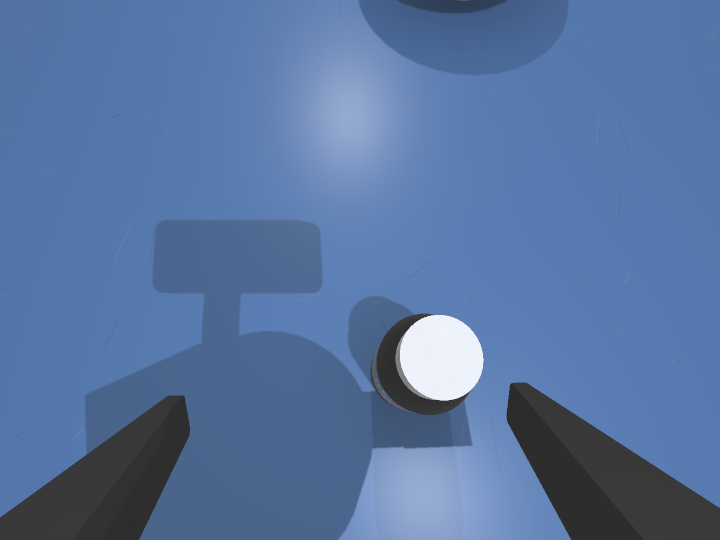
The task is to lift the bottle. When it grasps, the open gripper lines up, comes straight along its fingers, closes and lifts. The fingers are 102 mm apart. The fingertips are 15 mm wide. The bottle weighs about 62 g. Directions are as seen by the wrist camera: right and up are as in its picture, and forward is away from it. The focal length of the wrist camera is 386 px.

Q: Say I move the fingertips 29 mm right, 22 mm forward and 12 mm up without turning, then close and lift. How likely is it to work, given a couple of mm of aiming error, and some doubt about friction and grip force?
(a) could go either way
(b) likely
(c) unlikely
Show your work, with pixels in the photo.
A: Open fingertips: (292, 357) and (561, 348)
Their height above the table: 67 mm
Way in: clear.
The fingers overlap it by 23 mm from their tips.
Width at the pads: 32 mm
Once gripped, the pads press on it about 30° from head-on.
Weight: about 62 g
Center of mass: (418, 366)
The pads can hold that.
Answer: b

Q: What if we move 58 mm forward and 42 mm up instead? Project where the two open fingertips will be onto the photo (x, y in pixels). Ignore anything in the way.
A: (243, 277) and (460, 271)

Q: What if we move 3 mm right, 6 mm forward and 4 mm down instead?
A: (204, 419) and (509, 407)
